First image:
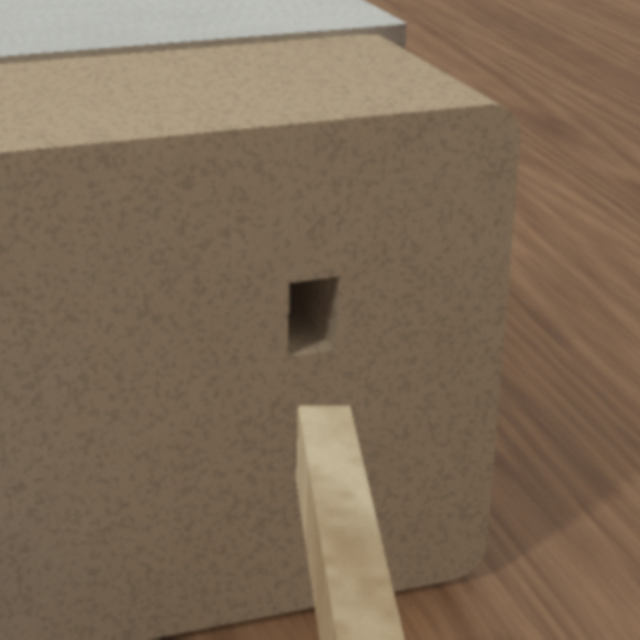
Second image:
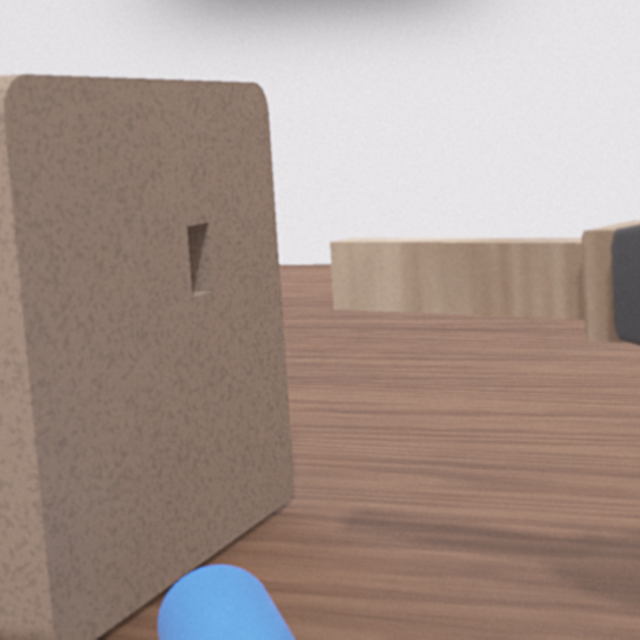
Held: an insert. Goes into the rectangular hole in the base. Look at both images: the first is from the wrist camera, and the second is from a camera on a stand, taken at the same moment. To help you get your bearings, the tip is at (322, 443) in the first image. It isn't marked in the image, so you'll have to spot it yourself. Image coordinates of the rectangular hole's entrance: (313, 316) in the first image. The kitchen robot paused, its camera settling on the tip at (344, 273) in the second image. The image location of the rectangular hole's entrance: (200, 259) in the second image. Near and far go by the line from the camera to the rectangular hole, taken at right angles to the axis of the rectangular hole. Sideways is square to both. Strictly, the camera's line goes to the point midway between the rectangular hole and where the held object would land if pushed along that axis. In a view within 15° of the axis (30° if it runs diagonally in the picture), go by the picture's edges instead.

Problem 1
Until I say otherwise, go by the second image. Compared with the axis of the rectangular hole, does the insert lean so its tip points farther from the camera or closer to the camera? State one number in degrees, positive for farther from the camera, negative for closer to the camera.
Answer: 17
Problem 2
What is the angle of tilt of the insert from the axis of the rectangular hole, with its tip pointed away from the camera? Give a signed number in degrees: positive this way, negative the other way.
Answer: 17
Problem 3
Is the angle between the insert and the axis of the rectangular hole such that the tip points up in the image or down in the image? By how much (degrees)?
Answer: 1° up
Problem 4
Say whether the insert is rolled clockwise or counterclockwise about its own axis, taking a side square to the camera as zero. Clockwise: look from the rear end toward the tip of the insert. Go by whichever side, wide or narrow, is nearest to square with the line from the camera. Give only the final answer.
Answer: Counterclockwise
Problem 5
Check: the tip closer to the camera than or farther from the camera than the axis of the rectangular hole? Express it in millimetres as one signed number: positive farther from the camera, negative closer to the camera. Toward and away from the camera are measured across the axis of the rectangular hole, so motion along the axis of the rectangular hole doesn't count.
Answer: -11.4
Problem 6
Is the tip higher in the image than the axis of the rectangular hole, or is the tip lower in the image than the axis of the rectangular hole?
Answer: Lower
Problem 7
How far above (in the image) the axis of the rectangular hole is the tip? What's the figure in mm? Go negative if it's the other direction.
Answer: -2.6
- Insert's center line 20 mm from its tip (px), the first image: (340, 535)
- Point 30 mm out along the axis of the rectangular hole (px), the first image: (399, 414)
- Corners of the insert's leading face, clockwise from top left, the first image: (298, 405), (349, 406), (346, 480), (296, 480)
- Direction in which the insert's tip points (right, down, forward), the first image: [0.02, -0.30, 0.95]
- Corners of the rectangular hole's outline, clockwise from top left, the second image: (186, 226), (208, 222), (213, 291), (192, 297)
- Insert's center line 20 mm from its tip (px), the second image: (447, 275)
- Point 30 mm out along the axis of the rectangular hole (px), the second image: (359, 256)
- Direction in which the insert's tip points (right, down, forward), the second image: [-0.83, -0.03, 0.55]
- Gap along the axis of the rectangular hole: 31.7 mm
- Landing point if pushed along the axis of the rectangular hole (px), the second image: (168, 275)
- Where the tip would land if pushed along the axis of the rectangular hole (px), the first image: (240, 334)
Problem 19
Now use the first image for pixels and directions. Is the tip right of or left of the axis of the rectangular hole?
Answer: Left
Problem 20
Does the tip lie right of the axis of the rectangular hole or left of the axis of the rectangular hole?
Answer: Left
